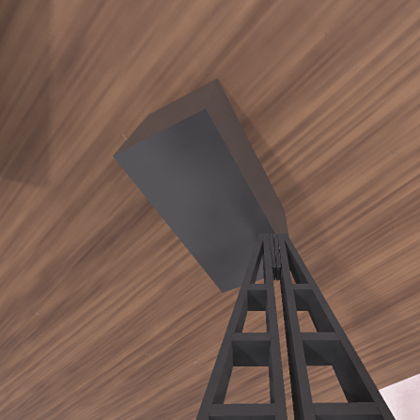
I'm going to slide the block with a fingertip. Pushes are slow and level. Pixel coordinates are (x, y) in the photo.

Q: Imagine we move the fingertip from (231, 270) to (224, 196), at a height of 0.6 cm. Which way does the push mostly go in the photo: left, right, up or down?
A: up

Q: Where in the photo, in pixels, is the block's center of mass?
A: (220, 189)

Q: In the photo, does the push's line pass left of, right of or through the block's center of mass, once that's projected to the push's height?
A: Through it

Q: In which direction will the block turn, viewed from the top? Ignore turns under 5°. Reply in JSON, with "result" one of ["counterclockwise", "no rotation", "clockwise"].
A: {"result": "no rotation"}
